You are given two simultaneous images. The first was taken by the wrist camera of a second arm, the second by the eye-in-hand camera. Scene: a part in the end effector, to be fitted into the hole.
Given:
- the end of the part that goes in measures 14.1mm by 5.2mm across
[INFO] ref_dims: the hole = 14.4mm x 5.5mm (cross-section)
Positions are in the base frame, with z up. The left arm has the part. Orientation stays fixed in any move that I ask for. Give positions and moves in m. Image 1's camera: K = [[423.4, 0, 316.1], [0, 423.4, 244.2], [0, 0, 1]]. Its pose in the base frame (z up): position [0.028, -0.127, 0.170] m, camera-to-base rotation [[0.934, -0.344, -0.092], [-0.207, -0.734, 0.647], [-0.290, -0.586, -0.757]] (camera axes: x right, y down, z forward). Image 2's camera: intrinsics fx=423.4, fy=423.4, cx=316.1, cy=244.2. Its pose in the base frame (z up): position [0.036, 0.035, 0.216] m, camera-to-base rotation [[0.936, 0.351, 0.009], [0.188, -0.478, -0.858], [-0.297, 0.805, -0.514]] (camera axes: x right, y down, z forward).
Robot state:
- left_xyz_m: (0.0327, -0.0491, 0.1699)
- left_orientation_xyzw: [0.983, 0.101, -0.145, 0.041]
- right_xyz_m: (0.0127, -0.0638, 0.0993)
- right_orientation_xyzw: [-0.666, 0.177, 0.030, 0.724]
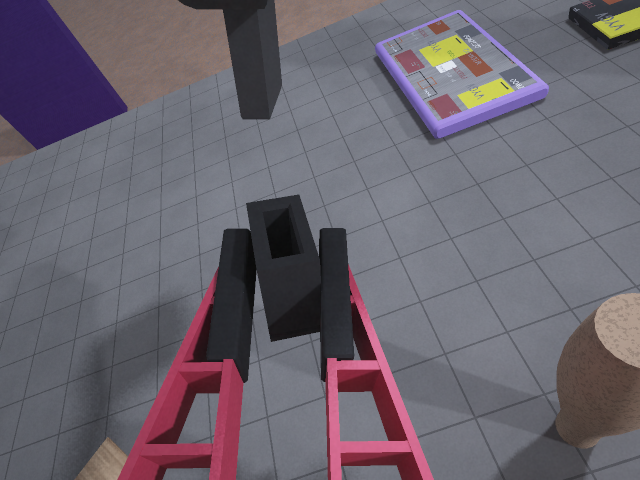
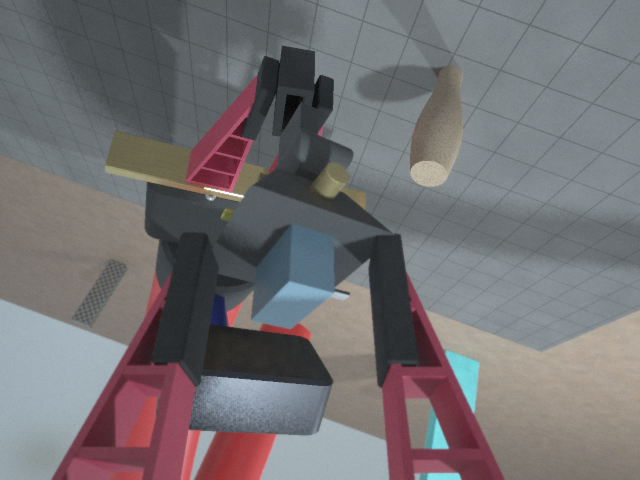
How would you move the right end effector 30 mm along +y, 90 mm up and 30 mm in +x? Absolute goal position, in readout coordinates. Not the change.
(0.0427, -0.0338, 0.1893)
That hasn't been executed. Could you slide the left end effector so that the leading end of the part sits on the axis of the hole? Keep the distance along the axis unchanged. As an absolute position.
(0.0324, -0.0627, 0.1713)
